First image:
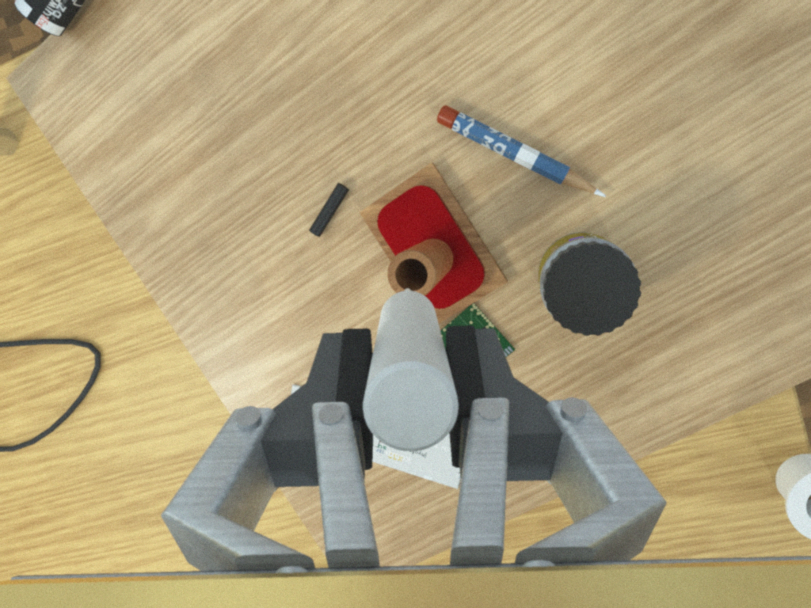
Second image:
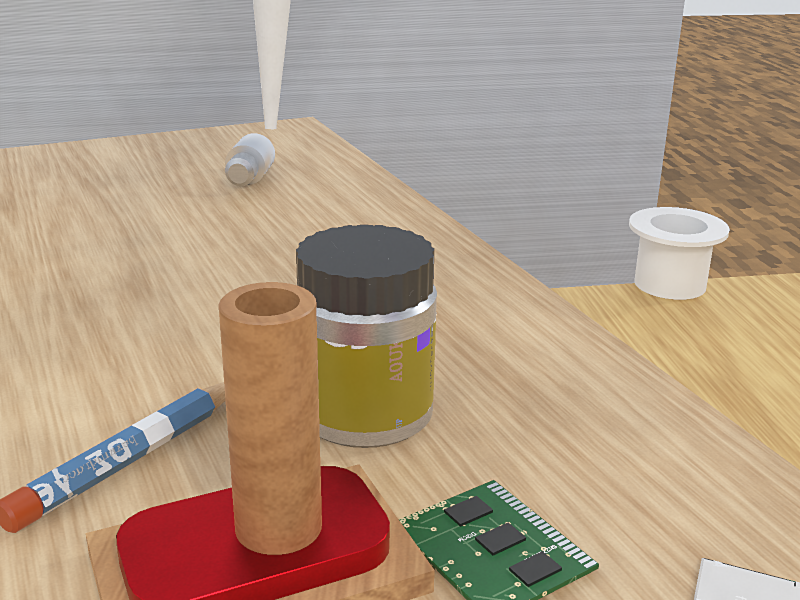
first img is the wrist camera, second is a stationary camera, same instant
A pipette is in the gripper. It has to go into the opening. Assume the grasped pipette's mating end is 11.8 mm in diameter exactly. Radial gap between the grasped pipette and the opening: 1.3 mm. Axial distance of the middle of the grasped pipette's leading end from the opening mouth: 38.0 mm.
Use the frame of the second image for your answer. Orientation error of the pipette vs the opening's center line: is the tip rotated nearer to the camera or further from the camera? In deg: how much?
Nearer, 11°
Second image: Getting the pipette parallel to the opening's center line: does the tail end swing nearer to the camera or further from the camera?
Nearer
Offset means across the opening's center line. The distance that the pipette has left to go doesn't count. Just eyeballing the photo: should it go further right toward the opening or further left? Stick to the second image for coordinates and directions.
It should go further left.
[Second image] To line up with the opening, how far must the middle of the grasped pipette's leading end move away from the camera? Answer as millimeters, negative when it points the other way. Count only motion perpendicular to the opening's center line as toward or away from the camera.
-5.4
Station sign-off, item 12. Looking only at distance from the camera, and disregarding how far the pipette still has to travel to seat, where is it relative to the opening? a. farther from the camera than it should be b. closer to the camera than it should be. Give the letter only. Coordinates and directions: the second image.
a
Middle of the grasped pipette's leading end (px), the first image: (407, 291)
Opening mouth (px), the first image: (411, 274)
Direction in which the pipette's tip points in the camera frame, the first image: [0.00, -0.19, 0.98]
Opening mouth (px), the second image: (267, 301)
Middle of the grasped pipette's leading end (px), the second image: (270, 128)
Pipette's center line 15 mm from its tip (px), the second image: (271, 55)
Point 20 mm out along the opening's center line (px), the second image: (263, 217)
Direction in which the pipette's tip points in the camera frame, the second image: [-0.04, 0.97, 0.25]
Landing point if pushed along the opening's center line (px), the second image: (277, 290)
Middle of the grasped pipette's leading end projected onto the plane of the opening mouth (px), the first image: (424, 277)
